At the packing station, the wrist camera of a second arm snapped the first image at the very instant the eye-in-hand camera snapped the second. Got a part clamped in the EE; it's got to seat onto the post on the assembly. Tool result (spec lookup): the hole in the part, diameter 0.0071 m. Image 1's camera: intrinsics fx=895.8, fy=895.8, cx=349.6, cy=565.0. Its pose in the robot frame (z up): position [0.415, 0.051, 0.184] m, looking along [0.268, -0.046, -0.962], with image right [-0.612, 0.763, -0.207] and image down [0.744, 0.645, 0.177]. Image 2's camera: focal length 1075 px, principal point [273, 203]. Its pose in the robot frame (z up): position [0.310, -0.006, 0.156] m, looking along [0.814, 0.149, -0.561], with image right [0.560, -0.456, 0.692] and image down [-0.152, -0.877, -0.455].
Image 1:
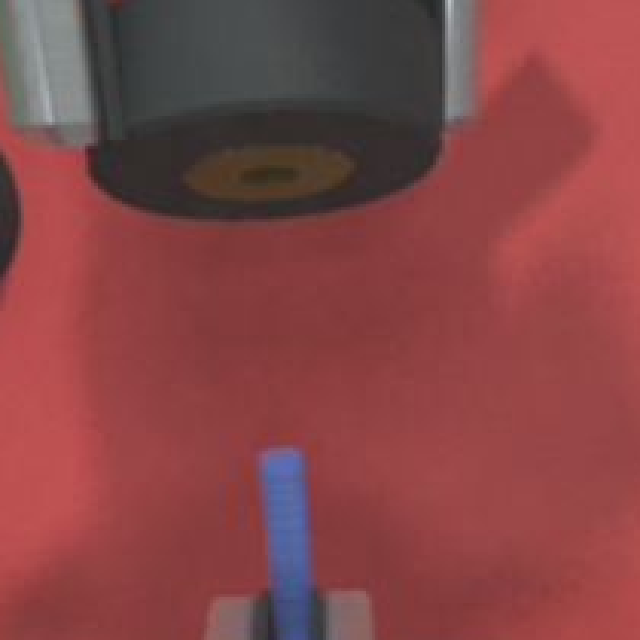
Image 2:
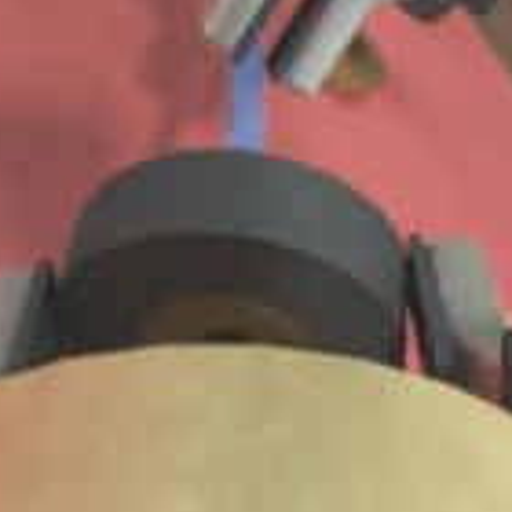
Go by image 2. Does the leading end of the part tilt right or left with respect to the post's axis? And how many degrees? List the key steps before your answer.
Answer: Leading end at [241, 262]
10 mm back along its center line: [230, 328]
If it were straight, that would be at [240, 312]
The difference has a component of 10.2 px left
At about 8.58 px/mm, that's 10.2 / 8.58 = 1.2 mm
Its back end leans asin(1.2 / 10) = 7° that way, so its leading end points right
So: 7° right
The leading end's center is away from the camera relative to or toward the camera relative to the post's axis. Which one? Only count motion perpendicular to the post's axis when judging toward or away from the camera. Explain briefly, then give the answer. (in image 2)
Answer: Image 2: leading end at [241, 262], post at [245, 141]
Image 1: leading end at [268, 175], post at [280, 454]
Let g be the gap along the axis, d the offset away from image 2's camera, and s the offset to the right in image 2
s ≈ -0.4 mm
In image 2 it looks 14.9 mm out along the axis: 0.49 g + 0.87 d = 14.9
In image 1 it looks 32.7 mm out along the axis: 0.96 g + 0.25 d - 0.13 s = 32.7
Solving: g = 34.6 mm, d = -2.4 mm
So: toward
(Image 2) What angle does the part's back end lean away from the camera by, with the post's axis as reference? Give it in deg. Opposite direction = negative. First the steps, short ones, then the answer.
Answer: If it were straight, the part would be seen about 36° from end-on
It's seen about 52° from end-on
Its back end leans 52 - 36 = 16° away from the camera, so its leading end points toward the camera
So: +16
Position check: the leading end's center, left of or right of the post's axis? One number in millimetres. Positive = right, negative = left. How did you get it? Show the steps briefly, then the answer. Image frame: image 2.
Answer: Leading end at [241, 262], post at [245, 141]
Gap along the axis ≈ 34.7 mm
Pushed straight on, it lands at [242, 126]
Its miss has a component of 2.8 px left
Scale that way ≈ 6.61 px/mm
Offset = 2.8 / 6.61 = 0.4 mm
So: -0.4
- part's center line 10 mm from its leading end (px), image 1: [260, 86]
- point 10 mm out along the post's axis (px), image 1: [273, 381]
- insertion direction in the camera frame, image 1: [0.05, 0.91, 0.40]
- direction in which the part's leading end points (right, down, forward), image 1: [0.09, 0.99, 0.12]
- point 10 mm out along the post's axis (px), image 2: [245, 175]
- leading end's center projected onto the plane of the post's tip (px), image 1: [291, 458]
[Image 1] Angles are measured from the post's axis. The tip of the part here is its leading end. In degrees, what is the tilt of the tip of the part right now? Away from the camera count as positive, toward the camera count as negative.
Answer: -17°
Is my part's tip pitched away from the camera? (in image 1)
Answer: No.
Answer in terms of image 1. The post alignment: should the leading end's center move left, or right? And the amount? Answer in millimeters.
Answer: 1.5 mm left
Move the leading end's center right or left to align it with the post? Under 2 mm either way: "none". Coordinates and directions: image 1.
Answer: none
